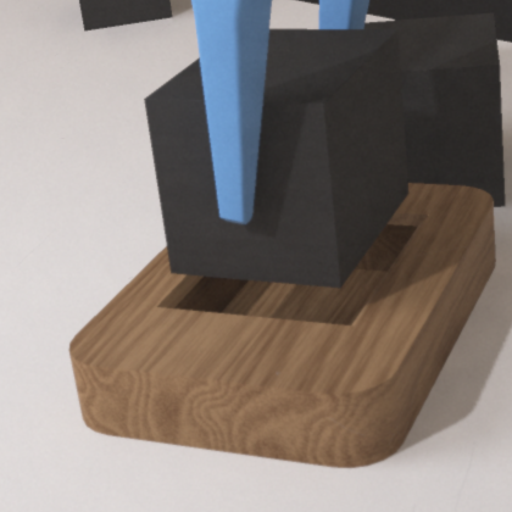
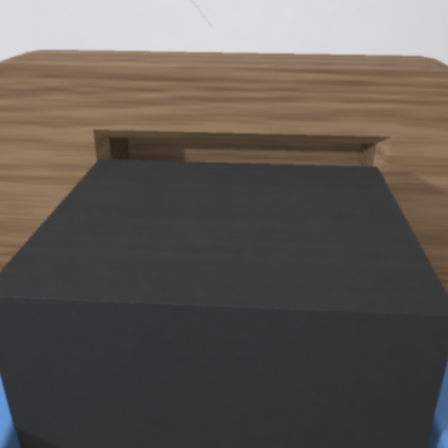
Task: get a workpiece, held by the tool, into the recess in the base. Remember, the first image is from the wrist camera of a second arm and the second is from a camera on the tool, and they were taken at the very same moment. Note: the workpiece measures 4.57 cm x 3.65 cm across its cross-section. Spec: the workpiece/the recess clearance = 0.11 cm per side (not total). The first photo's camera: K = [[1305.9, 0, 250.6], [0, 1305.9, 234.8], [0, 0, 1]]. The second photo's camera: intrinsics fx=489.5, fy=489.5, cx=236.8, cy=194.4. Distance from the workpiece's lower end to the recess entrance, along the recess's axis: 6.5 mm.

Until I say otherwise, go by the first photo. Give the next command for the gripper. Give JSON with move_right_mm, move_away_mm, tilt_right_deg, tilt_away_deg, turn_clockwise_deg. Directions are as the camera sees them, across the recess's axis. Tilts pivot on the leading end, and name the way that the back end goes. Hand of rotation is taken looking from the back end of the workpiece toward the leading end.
{"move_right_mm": 0.2, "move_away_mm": 0.2, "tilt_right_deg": 0, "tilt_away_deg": 0, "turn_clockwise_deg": 0}

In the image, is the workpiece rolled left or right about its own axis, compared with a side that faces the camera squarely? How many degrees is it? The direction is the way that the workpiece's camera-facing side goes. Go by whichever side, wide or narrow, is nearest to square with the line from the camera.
left, 24°
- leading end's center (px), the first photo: [294, 232]
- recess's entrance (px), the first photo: [298, 258]
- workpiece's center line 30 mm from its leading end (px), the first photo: [280, 97]
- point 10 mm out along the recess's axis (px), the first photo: [294, 216]
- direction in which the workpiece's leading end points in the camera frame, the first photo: [0.11, 0.90, 0.41]
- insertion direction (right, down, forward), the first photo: [0.11, 0.90, 0.41]
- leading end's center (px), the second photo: [235, 257]
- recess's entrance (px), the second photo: [239, 239]
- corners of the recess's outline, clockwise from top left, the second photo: [105, 140], [378, 147], [354, 325], [124, 315]
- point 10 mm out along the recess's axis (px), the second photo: [236, 268]
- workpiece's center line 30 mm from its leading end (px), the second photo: [221, 387]
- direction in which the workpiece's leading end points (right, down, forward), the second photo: [0.06, -0.42, 0.91]
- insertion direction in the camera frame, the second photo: [0.06, -0.42, 0.91]
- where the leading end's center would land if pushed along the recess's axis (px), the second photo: [237, 239]
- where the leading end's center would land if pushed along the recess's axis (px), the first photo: [297, 259]
